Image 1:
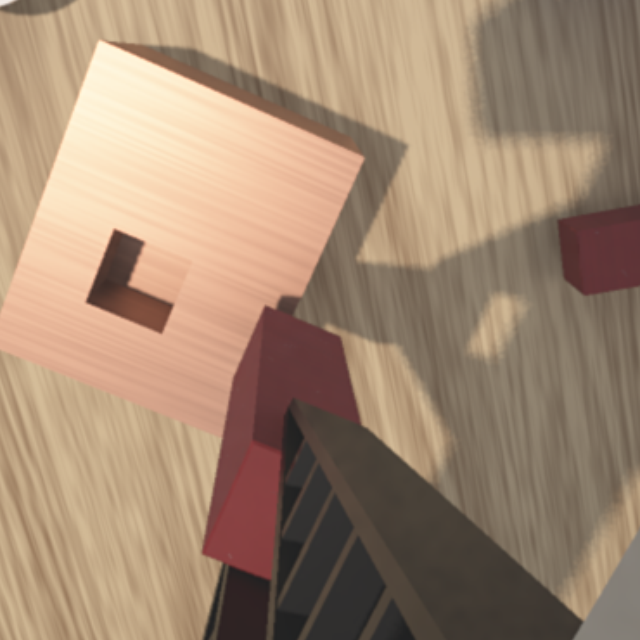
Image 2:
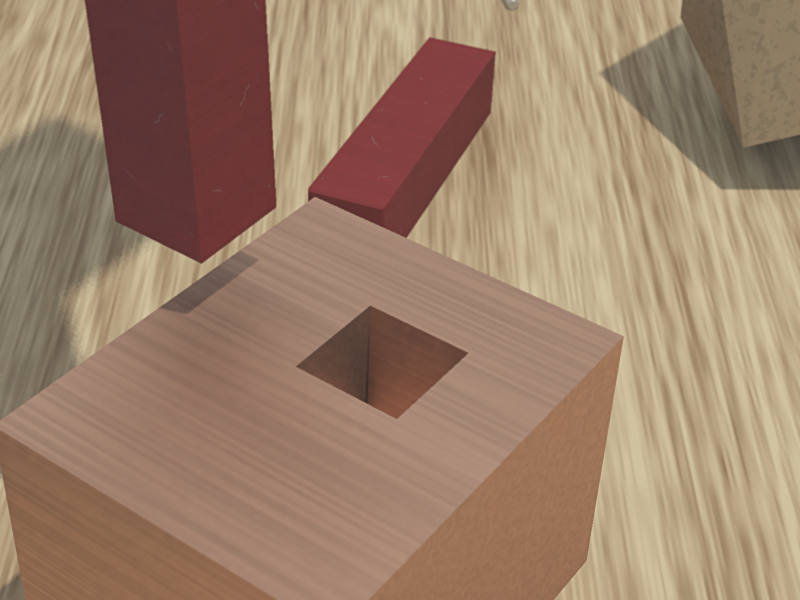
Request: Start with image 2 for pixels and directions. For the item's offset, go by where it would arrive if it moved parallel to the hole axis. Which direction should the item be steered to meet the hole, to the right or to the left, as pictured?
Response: It should be steered to the right.

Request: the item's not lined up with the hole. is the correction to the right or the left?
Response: to the right

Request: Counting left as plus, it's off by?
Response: 26.9 mm

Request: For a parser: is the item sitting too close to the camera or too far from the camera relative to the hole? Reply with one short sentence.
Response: It is too far from the camera.

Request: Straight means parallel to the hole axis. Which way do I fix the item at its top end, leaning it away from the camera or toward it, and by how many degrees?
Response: Away from the camera, 2°

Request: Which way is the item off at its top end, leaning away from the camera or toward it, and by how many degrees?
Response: Toward the camera, 2°

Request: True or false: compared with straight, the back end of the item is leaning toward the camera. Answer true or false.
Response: true
